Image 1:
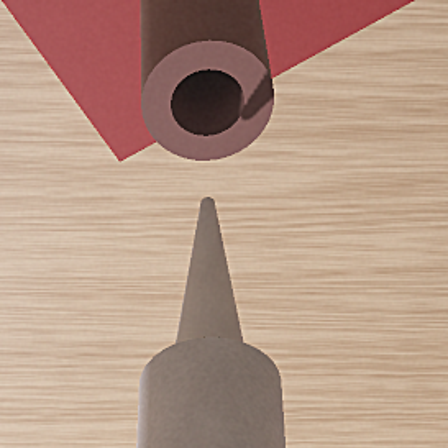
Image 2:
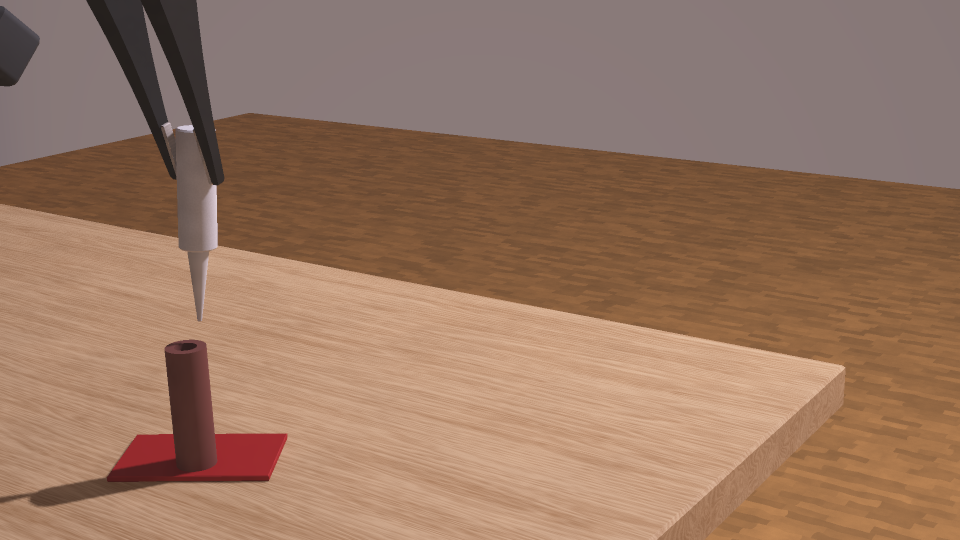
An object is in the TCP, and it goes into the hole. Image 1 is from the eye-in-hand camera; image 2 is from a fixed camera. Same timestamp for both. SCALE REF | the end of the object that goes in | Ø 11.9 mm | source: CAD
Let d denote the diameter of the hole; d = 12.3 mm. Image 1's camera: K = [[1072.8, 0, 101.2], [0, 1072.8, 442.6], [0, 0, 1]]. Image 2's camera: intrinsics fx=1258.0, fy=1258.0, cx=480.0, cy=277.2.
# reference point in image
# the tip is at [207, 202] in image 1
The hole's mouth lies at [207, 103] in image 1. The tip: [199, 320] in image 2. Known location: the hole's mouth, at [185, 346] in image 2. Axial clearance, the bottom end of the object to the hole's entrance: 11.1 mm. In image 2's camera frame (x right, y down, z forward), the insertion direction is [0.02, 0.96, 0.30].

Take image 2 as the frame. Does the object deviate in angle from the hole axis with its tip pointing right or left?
left

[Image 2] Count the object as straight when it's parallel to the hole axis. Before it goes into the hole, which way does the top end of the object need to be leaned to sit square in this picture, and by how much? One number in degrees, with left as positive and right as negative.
3.9°

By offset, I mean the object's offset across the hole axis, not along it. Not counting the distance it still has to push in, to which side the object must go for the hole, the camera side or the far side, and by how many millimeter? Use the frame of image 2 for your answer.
To the camera side, 8.1 mm.

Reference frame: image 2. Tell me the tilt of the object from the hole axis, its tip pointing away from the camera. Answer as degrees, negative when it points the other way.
-0.8
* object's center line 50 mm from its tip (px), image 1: [210, 432]
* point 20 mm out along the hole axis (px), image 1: [213, 171]
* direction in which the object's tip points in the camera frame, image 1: [0.05, -0.78, 0.62]
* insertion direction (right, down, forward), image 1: [0.02, -0.74, 0.67]
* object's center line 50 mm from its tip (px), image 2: [197, 230]
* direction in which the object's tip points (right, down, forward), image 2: [-0.04, 0.96, 0.27]
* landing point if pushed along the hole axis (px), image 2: [201, 340]
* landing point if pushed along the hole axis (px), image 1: [204, 165]
